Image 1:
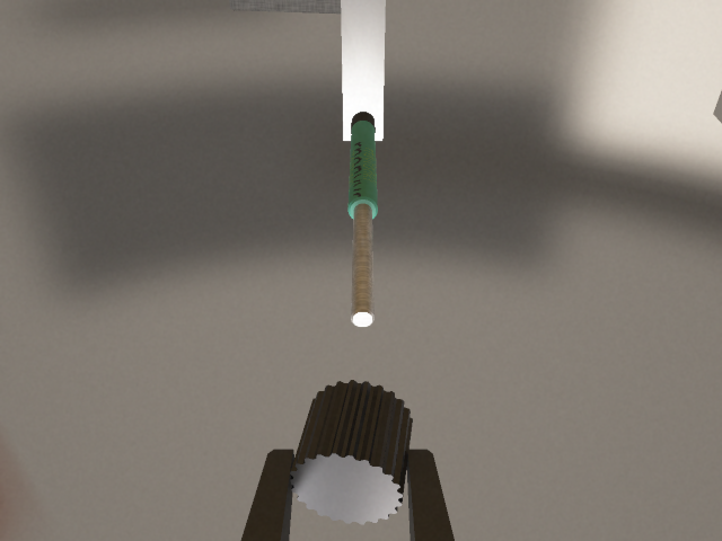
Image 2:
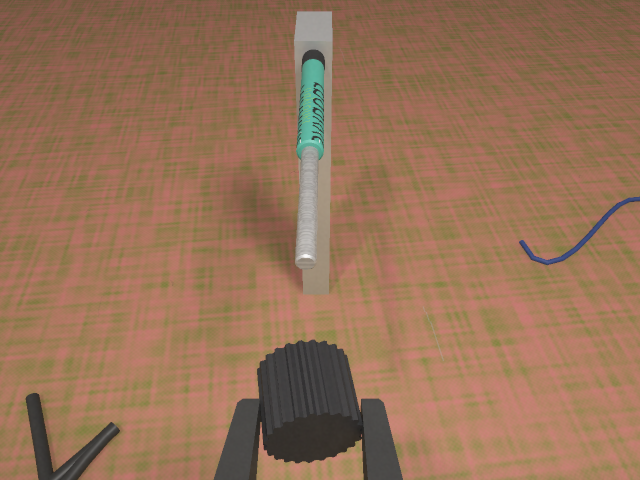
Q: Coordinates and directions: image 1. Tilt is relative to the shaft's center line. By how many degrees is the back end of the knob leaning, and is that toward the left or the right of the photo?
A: 9°, toward the left.
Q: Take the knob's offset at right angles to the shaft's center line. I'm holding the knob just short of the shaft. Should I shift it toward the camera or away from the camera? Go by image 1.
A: I should shift it away from the camera.
